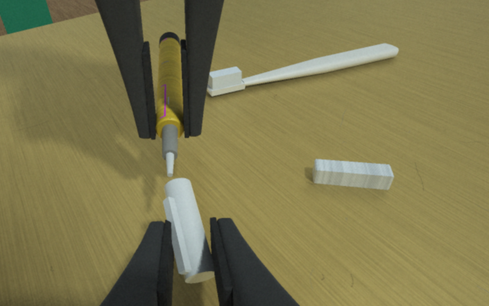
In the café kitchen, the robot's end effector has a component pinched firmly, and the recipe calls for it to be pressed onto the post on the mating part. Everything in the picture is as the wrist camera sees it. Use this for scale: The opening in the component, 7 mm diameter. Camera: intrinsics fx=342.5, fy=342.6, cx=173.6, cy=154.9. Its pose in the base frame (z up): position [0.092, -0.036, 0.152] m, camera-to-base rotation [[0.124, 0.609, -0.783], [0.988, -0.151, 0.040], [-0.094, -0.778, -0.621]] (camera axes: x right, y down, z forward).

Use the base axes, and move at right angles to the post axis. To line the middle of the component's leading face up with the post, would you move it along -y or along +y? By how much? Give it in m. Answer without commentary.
0.0026 m -y
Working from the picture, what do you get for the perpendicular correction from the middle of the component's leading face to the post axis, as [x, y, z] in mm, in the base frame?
[-0.5, -2.6, -2.1]
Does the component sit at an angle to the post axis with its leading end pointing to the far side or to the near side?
Near side
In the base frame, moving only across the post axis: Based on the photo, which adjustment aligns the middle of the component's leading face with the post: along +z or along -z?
-z
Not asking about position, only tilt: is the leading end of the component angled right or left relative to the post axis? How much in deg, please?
11.4° left
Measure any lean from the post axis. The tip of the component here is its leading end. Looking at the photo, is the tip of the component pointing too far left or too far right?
It's pointing too far left.
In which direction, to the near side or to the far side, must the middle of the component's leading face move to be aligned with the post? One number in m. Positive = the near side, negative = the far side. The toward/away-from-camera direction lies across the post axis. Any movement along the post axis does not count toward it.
-0.0024
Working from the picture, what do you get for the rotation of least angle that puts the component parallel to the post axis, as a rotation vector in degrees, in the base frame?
[-2, -12, -10]
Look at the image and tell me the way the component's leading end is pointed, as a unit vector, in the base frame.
[-0.96, -0.07, 0.28]
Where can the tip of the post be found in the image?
(169, 175)
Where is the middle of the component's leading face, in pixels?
(177, 185)
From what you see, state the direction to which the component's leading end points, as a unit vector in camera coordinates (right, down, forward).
[-0.21, -0.79, 0.57]
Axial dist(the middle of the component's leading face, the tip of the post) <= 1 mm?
No
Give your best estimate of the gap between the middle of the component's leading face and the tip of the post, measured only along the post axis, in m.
0.0070
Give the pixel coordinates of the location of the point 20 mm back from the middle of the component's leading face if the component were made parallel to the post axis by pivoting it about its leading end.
(178, 235)
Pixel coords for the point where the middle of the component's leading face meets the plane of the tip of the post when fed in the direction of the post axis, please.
(176, 170)
